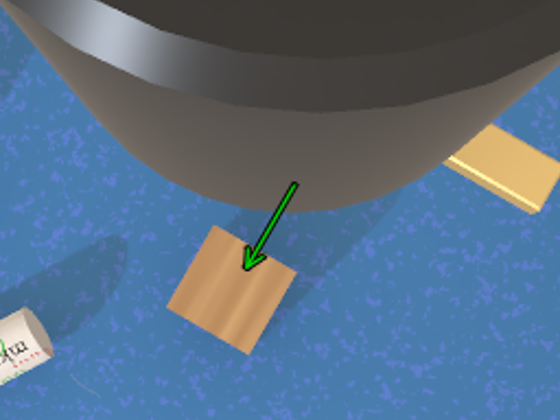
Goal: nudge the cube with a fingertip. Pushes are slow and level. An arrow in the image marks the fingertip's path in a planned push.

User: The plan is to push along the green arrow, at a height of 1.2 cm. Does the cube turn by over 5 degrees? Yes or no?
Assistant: No

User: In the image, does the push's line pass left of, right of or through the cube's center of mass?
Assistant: Through it

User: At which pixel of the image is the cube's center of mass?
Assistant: (233, 291)

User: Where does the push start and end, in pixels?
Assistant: From (294, 184) to (246, 267)
